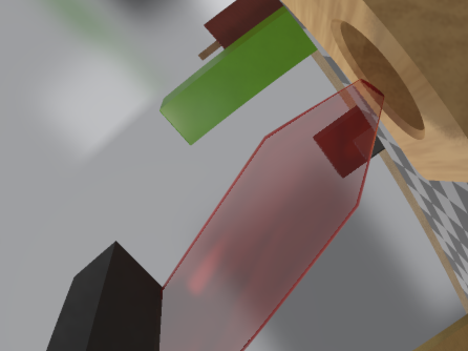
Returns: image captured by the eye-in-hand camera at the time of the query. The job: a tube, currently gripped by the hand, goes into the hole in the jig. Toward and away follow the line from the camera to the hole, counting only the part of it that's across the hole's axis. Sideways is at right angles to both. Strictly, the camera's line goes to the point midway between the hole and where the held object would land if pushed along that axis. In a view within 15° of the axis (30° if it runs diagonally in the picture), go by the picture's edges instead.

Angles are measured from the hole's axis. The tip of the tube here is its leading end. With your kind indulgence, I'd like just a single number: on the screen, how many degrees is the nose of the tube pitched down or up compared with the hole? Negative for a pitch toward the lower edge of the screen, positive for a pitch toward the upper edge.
+18°
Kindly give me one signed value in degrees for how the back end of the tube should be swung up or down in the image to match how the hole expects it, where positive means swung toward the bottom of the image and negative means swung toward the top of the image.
-18°
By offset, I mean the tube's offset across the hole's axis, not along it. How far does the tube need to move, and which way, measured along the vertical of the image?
1 mm toward the top
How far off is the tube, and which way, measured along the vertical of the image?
1 mm toward the bottom
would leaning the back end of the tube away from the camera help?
no
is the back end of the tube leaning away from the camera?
yes
